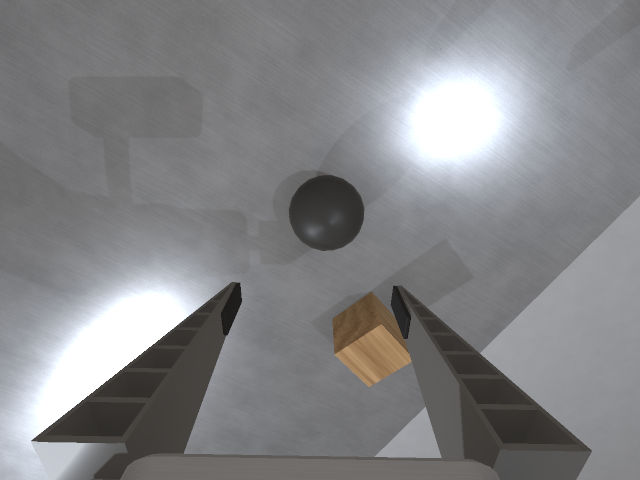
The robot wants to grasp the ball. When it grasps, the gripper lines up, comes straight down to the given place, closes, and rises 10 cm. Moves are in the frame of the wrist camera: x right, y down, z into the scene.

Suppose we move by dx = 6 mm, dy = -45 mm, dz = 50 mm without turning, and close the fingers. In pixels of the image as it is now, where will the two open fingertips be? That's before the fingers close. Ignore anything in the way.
(269, 214) and (383, 217)

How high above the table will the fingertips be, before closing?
32 mm

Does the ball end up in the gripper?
Yes.

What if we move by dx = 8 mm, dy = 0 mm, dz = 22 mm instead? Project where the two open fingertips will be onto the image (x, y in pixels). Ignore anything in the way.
(264, 285) and (396, 288)

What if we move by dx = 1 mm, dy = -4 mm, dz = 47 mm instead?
(261, 273) and (377, 276)

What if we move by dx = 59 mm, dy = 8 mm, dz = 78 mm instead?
(341, 284) and (441, 286)

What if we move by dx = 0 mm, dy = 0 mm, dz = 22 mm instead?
(251, 285) and (382, 288)

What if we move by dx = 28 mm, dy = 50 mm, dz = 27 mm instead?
(297, 364) and (426, 366)

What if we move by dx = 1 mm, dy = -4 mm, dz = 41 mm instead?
(258, 275) and (377, 278)
